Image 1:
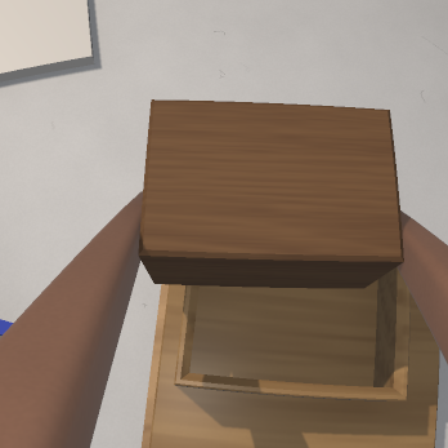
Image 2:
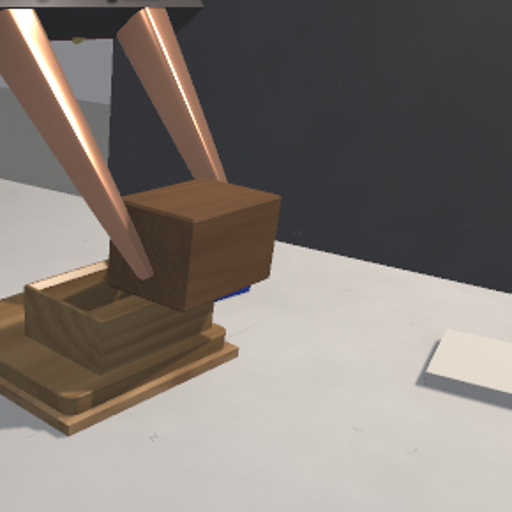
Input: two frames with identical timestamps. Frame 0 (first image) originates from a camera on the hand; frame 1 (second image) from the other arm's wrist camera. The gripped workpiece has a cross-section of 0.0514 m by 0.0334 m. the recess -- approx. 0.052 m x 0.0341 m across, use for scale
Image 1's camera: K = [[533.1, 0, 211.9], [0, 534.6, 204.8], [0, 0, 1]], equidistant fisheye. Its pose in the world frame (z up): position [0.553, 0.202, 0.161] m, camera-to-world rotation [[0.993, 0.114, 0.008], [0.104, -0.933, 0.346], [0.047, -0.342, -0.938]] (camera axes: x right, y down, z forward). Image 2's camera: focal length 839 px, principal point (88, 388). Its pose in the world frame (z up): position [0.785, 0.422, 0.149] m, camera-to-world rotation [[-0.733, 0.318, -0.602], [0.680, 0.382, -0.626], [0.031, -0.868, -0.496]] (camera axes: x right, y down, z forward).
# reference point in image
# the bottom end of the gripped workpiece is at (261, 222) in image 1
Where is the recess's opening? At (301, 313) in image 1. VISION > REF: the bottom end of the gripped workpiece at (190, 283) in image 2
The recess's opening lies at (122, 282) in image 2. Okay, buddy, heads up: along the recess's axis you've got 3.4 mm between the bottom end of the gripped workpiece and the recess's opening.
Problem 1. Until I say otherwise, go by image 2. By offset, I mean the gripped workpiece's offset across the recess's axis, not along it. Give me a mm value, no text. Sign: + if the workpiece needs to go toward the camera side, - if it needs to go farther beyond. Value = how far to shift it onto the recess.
-5
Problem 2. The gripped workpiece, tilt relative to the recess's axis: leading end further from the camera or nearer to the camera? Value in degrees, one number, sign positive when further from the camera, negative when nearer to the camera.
-3
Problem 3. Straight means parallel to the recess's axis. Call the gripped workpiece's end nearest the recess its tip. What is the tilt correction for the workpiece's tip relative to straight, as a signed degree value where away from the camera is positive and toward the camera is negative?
+3°
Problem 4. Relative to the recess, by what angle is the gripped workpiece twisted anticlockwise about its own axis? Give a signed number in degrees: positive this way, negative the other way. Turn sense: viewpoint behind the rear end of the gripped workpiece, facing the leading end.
+4
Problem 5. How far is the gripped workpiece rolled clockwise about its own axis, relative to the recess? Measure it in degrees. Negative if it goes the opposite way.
-4
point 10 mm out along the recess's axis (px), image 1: (310, 307)
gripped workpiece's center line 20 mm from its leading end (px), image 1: (269, 194)
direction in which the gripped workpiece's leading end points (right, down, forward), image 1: [0.00, 0.32, 0.95]
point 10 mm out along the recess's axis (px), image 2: (123, 256)
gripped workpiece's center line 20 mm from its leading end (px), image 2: (195, 228)
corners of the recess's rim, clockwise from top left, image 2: (37, 285), (138, 253), (204, 279), (102, 316)
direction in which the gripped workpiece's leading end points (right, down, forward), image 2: [-0.05, 0.89, 0.45]
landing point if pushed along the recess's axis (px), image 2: (189, 291)
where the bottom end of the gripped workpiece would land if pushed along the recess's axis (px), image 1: (259, 226)
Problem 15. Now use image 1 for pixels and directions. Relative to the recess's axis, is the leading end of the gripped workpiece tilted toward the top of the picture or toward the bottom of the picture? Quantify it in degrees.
1° up
